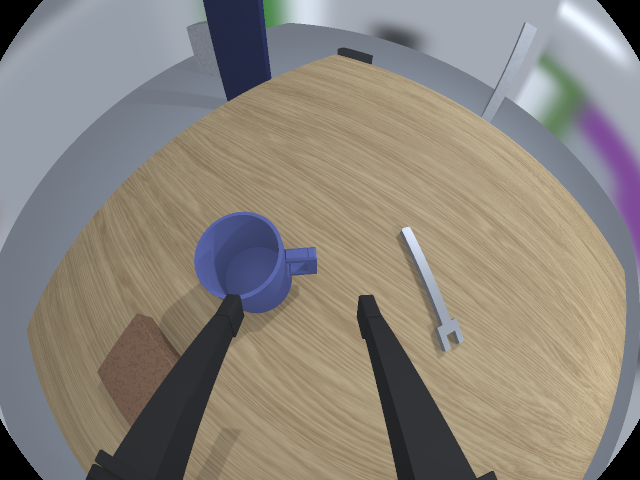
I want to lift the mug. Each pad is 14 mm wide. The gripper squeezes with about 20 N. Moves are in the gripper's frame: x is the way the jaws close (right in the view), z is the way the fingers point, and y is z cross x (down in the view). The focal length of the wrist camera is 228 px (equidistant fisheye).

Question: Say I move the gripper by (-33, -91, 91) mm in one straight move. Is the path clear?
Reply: Yes

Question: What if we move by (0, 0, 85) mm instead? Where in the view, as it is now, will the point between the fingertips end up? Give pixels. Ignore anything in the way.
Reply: (304, 252)

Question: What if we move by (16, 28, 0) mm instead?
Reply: (326, 341)
